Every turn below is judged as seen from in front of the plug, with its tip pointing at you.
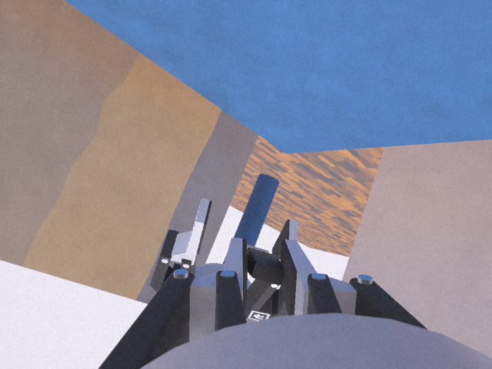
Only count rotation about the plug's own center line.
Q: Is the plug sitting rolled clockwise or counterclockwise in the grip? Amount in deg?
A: Counterclockwise, 16°
